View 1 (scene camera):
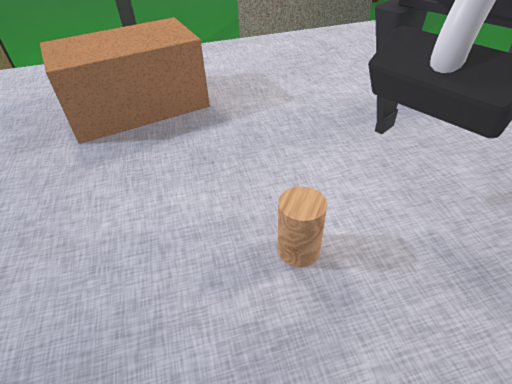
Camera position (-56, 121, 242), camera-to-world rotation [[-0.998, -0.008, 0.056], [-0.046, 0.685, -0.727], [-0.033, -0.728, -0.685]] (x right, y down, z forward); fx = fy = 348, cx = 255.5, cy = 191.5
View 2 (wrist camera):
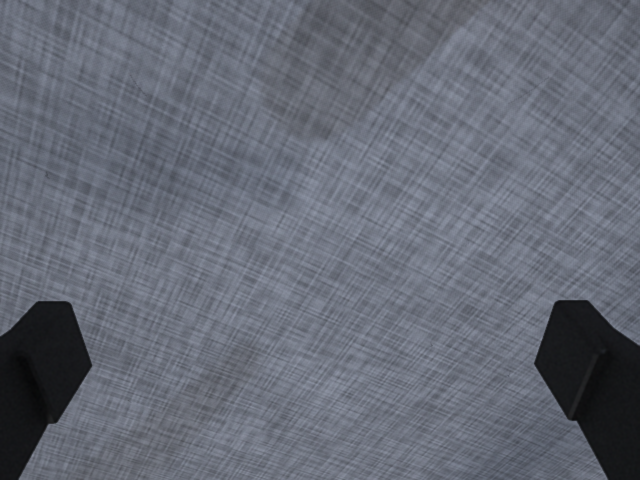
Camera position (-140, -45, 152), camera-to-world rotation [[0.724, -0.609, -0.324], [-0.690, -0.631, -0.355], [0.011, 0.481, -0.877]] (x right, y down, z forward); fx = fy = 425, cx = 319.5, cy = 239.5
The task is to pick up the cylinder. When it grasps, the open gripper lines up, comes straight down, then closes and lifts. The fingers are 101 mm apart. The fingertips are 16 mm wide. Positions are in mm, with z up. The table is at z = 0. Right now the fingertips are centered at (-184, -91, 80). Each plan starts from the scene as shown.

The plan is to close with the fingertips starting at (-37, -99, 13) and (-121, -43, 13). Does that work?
Yes.

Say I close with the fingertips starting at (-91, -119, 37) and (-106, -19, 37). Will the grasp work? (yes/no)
no

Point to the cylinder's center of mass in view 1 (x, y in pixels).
(300, 227)

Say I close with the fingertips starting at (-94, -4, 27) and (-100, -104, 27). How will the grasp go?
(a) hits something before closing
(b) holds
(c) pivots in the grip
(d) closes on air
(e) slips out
e

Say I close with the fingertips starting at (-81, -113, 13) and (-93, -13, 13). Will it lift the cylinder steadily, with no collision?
Yes.

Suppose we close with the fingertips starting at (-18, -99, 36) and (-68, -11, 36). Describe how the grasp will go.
The fingers miss it, and close on air.

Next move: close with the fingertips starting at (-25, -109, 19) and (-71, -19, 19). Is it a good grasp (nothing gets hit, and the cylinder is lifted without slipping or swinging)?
No.

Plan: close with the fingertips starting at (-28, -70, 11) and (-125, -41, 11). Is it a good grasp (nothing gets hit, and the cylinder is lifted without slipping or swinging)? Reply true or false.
true

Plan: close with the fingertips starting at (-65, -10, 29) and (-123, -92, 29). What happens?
It slips out as the fingers close.

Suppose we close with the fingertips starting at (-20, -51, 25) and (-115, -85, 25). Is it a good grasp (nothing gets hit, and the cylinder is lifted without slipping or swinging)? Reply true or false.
true

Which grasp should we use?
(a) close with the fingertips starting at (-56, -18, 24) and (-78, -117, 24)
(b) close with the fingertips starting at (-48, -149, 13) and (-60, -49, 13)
(a)

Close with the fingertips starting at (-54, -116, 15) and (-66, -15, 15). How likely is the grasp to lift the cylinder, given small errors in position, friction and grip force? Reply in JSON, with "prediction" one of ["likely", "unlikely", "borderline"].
{"prediction": "borderline"}
